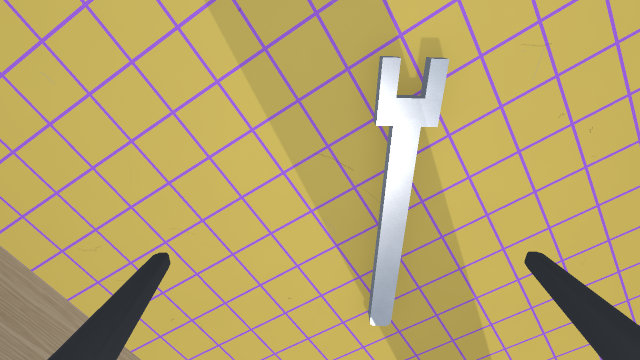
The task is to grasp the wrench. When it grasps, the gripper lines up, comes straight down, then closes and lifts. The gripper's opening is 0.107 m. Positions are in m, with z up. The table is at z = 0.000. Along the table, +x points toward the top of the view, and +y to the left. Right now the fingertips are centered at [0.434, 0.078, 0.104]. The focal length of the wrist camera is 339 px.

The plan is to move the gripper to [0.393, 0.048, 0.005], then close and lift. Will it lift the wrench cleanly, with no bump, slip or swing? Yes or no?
Yes

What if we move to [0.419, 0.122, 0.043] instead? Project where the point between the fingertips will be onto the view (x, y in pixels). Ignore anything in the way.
[245, 205]

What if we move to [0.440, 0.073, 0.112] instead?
[370, 257]

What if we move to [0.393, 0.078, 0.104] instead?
[344, 353]

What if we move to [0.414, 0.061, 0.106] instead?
[403, 311]

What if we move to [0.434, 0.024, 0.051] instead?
[458, 182]

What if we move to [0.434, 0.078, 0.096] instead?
[346, 241]

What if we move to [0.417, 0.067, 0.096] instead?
[376, 282]
